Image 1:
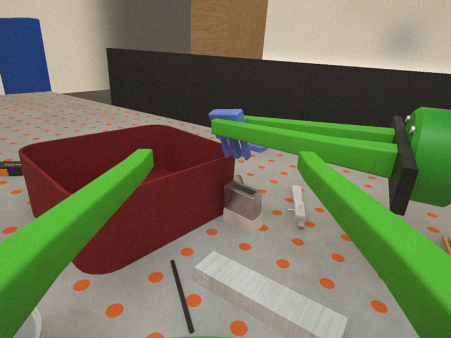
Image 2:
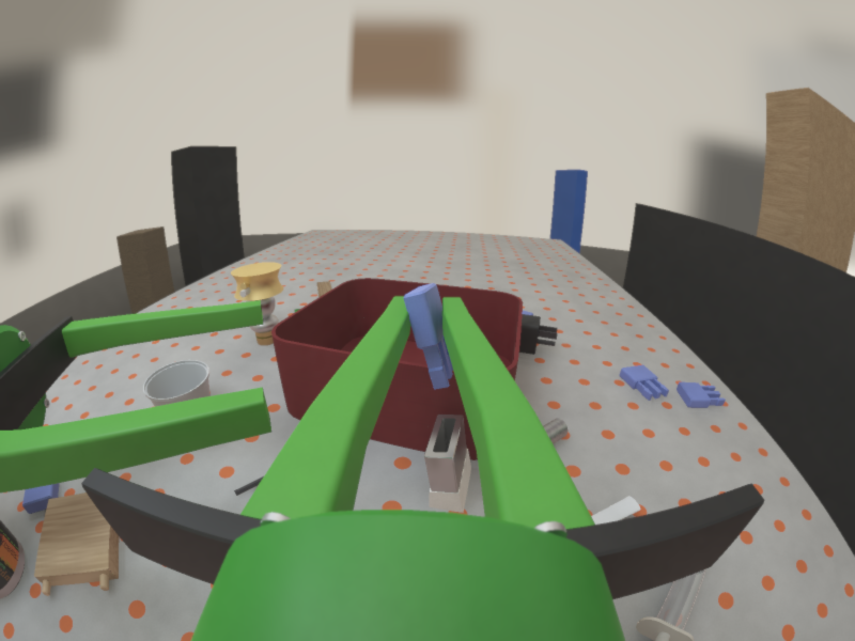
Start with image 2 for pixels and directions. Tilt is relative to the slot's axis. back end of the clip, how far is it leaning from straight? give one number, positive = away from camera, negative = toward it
+11.6°
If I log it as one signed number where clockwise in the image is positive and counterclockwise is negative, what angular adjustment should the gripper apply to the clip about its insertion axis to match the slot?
3.1°
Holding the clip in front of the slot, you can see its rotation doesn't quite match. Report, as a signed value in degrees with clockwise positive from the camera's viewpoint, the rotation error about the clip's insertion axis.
-3.1 degrees
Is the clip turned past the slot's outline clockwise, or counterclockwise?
counterclockwise
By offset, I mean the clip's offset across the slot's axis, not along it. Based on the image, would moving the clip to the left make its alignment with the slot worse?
No
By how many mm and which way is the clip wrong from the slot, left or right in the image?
3.9 mm right
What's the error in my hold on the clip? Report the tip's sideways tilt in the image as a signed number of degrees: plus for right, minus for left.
7.3°
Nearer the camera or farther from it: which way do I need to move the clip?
Nearer the camera.
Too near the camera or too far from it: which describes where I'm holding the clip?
Too far from it.
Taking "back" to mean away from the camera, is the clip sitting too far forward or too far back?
too far back
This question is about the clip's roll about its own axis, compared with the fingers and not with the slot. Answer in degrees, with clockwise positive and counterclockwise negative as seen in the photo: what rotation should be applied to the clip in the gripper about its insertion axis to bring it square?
-11.1°
